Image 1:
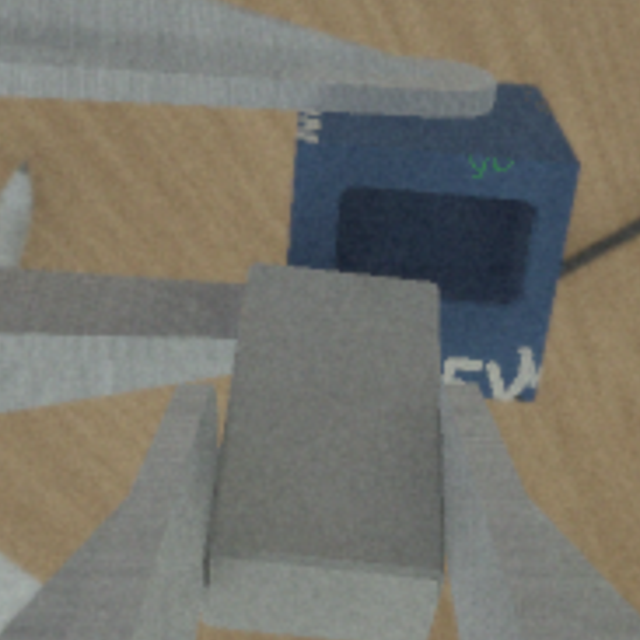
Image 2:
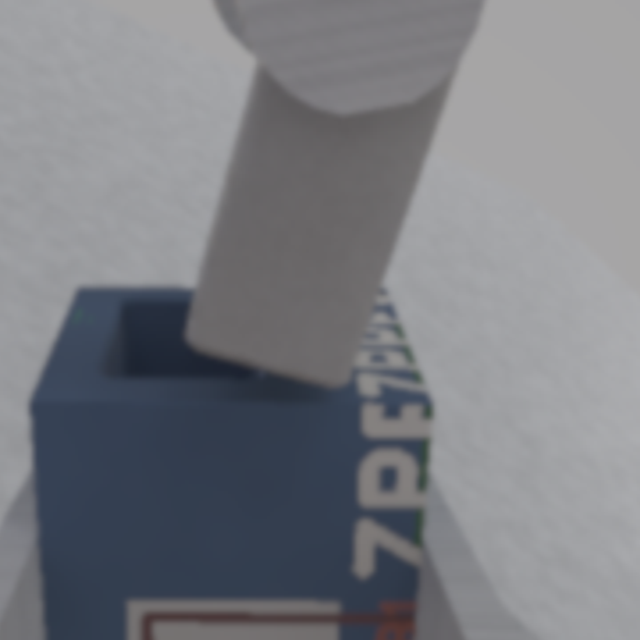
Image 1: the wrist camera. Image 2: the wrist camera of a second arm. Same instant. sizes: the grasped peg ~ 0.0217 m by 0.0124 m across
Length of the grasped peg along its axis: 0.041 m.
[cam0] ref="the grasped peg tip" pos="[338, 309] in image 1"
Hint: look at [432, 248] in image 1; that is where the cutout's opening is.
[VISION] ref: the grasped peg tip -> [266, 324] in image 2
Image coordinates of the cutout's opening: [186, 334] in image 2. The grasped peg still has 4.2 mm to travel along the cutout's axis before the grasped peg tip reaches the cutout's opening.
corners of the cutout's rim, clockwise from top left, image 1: [341, 186], [537, 203], [518, 306], [331, 291]
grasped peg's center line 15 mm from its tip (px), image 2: [322, 142]
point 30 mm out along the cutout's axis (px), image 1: [455, 373]
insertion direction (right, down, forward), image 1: [0.01, -0.48, 0.88]
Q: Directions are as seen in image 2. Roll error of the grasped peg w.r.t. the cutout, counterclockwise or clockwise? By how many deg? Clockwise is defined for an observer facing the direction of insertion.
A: clockwise, 2°
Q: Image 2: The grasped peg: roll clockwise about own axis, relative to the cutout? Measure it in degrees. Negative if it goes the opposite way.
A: 2
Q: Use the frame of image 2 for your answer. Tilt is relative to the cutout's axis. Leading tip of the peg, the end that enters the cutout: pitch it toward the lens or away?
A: Toward the lens
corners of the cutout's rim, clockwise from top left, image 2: [123, 298], [258, 299], [262, 377], [99, 376]
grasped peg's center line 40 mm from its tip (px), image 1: [319, 595]
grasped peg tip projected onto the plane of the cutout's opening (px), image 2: [265, 374]
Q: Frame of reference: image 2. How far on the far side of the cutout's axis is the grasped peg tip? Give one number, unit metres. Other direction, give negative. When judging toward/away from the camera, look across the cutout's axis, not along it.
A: -0.0104
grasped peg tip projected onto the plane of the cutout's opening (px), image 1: [338, 293]
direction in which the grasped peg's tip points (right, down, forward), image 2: [-0.27, 0.86, 0.43]
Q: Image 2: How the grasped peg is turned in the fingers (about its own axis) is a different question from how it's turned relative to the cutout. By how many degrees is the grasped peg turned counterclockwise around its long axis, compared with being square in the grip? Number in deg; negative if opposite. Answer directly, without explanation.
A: -6
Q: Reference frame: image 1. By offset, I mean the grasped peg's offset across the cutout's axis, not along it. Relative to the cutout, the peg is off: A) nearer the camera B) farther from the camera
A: B
